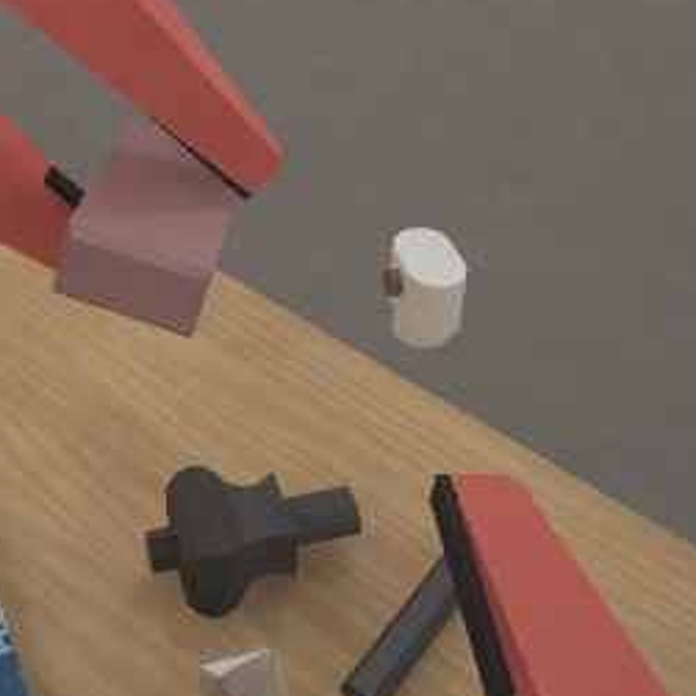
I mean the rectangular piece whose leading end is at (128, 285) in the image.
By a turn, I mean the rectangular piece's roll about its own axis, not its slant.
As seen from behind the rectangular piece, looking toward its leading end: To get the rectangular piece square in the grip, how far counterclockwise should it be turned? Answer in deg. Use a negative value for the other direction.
28
